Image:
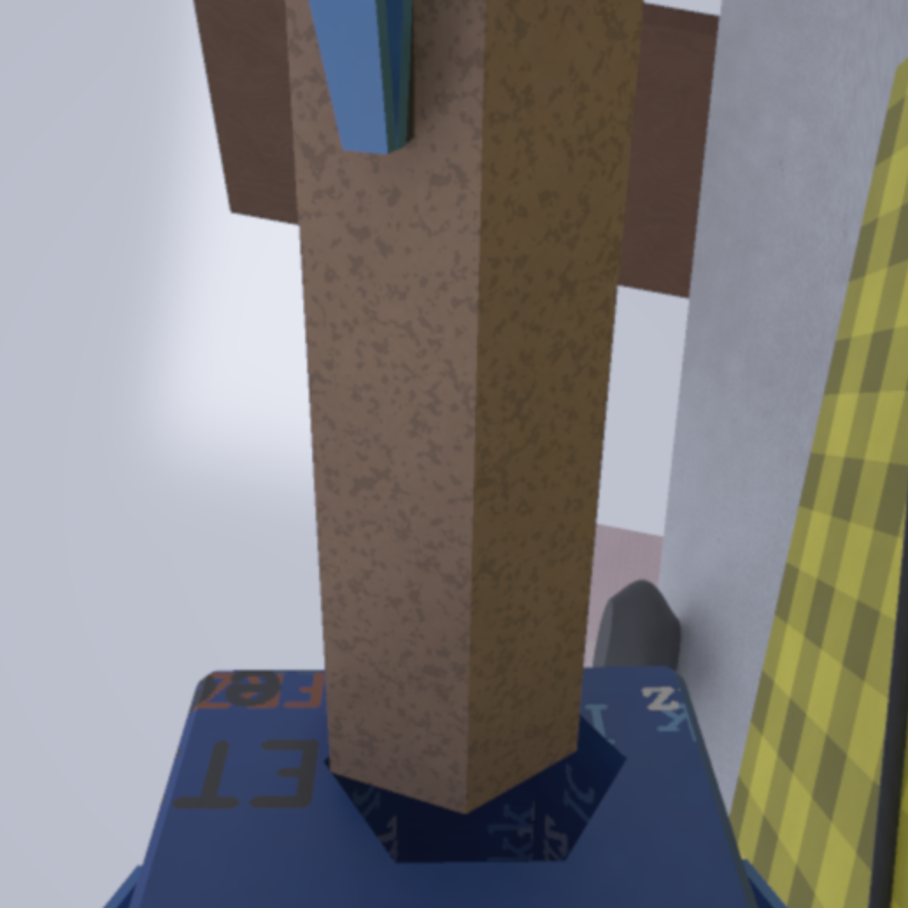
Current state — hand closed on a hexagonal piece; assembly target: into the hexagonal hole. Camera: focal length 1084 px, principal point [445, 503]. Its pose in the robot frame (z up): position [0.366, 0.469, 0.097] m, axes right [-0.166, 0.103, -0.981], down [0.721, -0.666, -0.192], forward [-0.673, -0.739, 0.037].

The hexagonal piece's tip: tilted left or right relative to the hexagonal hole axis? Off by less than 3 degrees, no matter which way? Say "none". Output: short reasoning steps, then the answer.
Tip at [445, 713]
50 mm back along its center line: [449, 361]
If it were straight, that would be at [443, 359]
The difference has a component of 6.1 px right
At about 9.11 px/mm, that's 6.1 / 9.11 = 0.7 mm
Its rear end leans asin(0.7 / 50) = 1° that way, so its tip points left
=> none
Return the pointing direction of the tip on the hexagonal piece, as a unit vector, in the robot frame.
[0.29, -0.95, -0.14]
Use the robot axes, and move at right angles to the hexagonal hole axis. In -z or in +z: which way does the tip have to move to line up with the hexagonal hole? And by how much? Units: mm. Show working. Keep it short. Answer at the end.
Move right ≈ 3.9 mm, along [-0.15, 0.11, -0.98]
Move away from the camera ≈ -5.7 mm, along [-0.94, -0.32, 0.11]
z: 3.9 × -0.98 + -5.7 × 0.11 = -4.4 mm
=> 4.4 mm -z
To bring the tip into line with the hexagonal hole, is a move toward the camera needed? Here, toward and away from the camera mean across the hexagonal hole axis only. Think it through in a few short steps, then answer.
Tip at [445, 713], hexagonal hole at [475, 760]
Gap along the axis ≈ 2.8 mm
Pushed straight in, it lands at [445, 730]
Its miss has a component of 29.8 px away from the camera
Scale that way ≈ 5.2 px/mm
Offset = 29.8 / 5.2 = 5.7 mm
=> Yes
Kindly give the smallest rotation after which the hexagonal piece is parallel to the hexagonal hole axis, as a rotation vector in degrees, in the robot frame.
[1, 0, 0]
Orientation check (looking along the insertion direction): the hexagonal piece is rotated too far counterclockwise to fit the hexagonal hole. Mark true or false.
False
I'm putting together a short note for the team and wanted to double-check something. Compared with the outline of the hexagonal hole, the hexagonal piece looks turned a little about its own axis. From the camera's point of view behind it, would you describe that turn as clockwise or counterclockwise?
Clockwise
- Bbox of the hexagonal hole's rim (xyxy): [331, 676, 620, 863]
